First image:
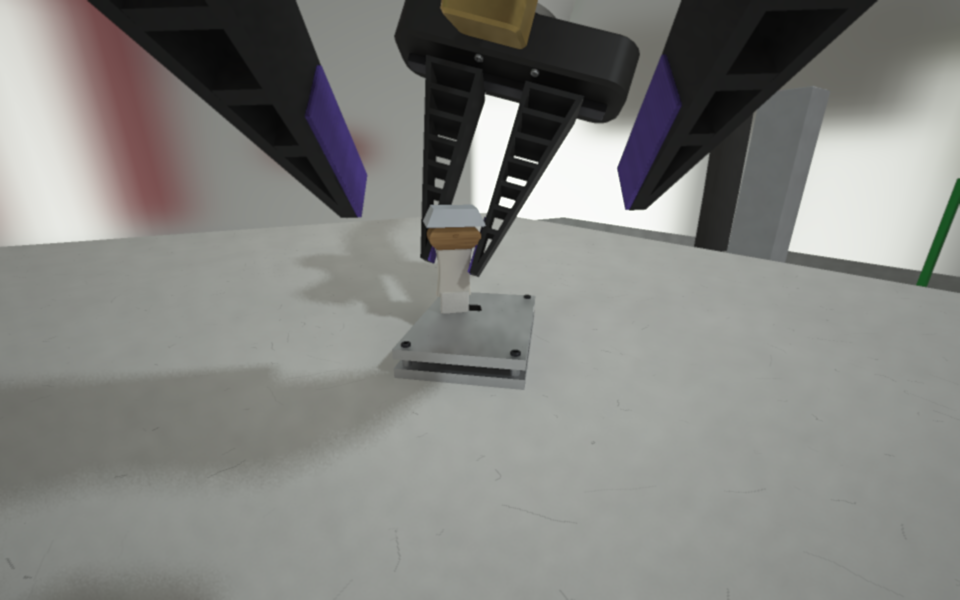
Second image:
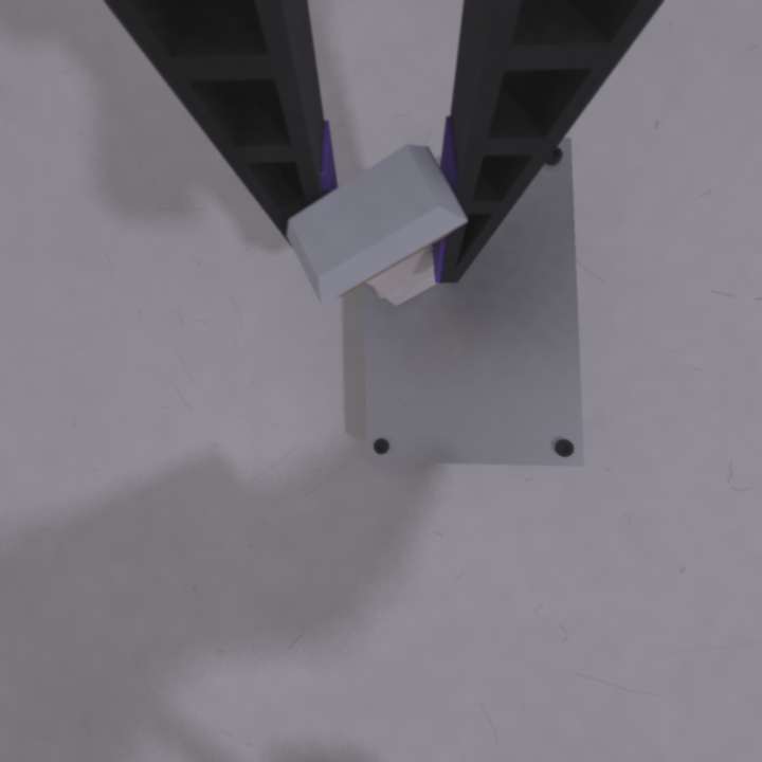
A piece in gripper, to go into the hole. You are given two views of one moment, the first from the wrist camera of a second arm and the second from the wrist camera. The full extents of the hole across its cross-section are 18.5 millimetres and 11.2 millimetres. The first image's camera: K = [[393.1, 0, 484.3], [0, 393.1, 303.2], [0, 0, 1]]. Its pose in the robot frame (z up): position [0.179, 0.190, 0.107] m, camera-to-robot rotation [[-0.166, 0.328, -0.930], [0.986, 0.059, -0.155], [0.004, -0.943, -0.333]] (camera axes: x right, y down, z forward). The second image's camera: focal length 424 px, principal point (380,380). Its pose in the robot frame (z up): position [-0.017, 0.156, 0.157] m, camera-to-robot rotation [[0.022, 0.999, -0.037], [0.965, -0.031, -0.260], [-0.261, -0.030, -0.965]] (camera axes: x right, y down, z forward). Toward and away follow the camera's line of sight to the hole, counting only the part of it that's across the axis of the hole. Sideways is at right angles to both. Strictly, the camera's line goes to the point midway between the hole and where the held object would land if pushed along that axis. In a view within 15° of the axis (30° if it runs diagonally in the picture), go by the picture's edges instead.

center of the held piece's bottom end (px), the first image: (453,309)
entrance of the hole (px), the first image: (468,307)
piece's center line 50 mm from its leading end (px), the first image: (453,234)
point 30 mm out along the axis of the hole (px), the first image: (468,263)
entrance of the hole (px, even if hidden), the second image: (436,255)
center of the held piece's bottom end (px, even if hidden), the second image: (411,279)
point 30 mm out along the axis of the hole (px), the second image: (421,220)
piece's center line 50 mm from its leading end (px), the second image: (379,237)
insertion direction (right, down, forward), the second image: [0.26, 0.03, 0.96]
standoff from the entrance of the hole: 0.7 mm
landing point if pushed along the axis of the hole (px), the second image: (412,280)
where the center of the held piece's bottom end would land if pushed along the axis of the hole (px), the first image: (453,310)
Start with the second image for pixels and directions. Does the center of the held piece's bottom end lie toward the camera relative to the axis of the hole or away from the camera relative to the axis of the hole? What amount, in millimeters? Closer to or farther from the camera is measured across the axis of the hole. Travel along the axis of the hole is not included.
toward, 2.8 mm
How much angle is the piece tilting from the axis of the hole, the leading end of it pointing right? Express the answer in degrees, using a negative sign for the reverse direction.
0
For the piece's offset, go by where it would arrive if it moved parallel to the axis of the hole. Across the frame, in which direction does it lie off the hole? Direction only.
left
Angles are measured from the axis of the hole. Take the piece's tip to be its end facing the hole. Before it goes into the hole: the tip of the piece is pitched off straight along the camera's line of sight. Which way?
Away from the lens
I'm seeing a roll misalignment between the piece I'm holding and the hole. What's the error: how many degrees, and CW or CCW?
25° CCW
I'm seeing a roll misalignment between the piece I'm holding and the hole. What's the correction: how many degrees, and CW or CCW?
25° CW
